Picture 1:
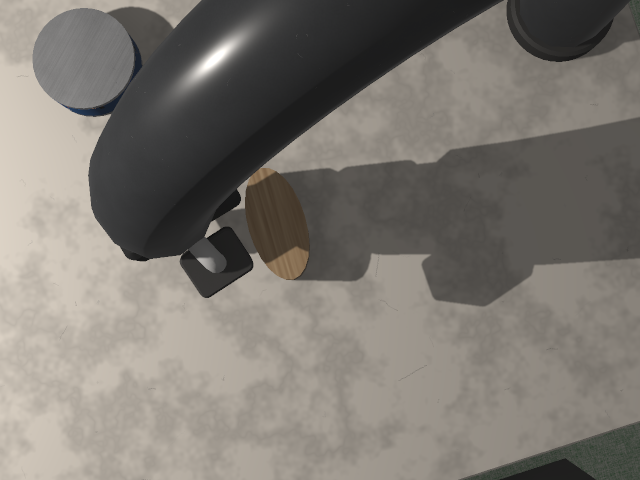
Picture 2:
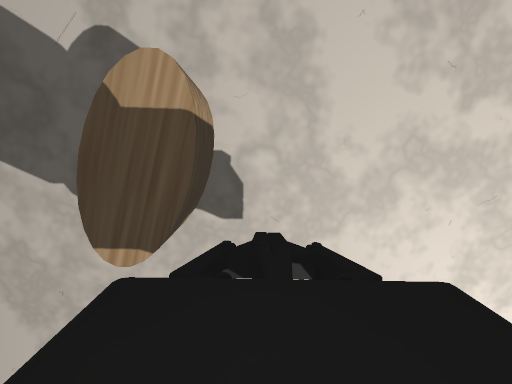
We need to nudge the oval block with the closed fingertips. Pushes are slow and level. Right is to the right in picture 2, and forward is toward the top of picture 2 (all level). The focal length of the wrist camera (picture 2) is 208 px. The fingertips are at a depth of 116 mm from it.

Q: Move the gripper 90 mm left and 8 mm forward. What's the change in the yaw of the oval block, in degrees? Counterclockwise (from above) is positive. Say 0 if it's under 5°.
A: -37

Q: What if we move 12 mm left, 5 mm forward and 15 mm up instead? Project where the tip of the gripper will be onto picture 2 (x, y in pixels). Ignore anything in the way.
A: (243, 246)

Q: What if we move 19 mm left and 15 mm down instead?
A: (235, 232)

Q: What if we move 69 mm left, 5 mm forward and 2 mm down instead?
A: (143, 234)

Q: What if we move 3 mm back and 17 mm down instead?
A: (265, 234)

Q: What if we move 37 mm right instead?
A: (334, 242)

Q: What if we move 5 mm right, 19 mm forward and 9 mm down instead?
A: (275, 205)
